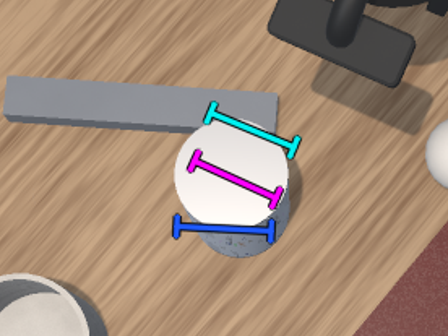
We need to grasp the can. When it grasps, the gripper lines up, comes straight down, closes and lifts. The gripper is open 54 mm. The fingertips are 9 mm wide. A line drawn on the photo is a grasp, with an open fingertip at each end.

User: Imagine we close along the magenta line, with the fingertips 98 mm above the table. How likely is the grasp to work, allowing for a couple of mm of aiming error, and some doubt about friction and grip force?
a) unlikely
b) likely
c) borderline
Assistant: a
